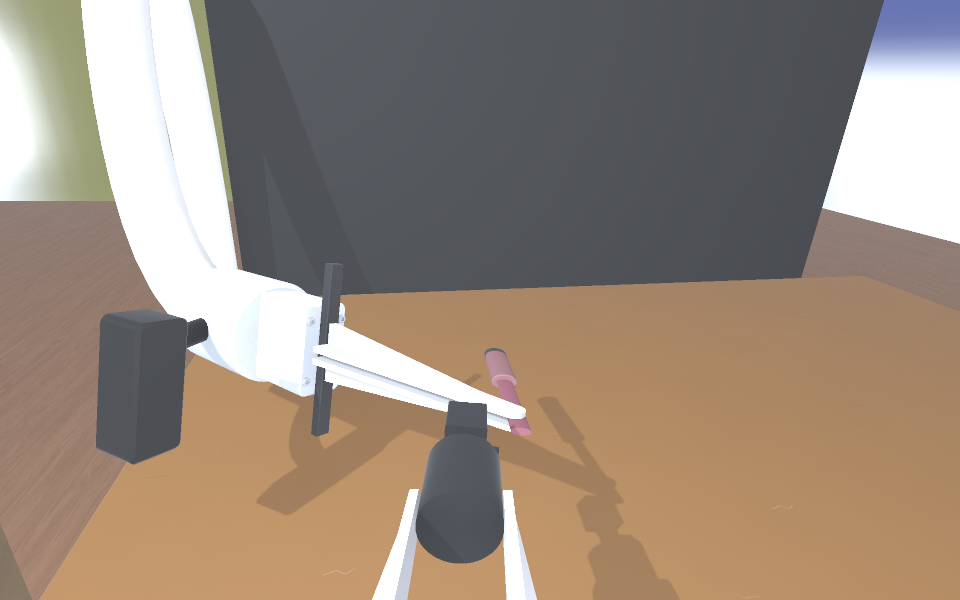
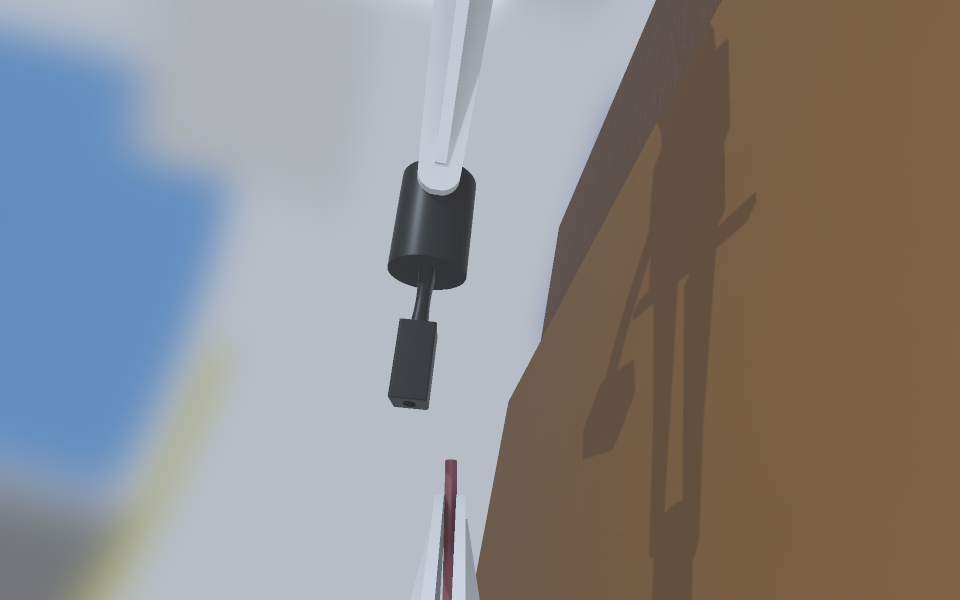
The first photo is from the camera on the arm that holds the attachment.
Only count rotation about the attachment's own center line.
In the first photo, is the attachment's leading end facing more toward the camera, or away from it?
Away
